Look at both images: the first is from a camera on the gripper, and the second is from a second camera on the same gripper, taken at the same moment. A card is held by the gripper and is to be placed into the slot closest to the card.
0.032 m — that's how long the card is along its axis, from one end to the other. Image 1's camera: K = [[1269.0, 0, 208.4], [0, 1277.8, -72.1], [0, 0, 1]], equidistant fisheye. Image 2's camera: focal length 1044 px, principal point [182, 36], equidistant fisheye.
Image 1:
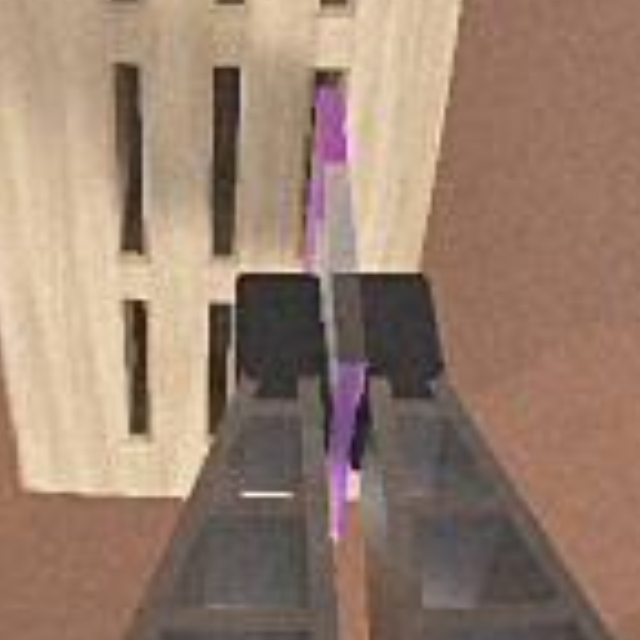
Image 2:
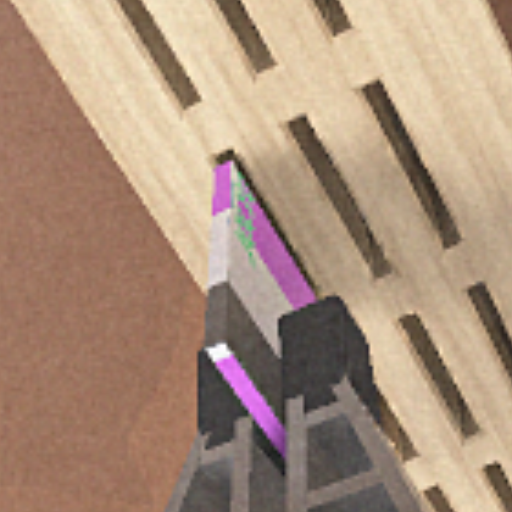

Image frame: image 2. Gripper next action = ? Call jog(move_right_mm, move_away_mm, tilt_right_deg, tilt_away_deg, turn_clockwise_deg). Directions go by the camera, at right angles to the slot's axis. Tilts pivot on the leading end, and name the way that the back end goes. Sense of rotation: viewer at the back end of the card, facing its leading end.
jog(0.0, 0.1, 0, 0, 0)
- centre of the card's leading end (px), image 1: [320, 186]
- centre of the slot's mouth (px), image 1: [320, 174]
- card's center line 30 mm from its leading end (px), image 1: [335, 440]
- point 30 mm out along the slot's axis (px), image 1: [336, 423]
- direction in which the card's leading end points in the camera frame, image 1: [0.02, -0.51, 0.86]
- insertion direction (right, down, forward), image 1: [0.02, -0.51, 0.86]
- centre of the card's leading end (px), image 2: [272, 243]
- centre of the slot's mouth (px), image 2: [272, 236]
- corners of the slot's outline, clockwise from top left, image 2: [213, 160], [232, 151], [326, 305], [308, 312]
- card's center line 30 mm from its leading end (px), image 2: [277, 419]
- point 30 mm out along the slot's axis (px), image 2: [276, 408]
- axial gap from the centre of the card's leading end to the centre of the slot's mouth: 1.7 mm
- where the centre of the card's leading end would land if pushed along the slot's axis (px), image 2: [272, 235]
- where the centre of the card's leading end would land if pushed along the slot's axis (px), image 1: [319, 175]
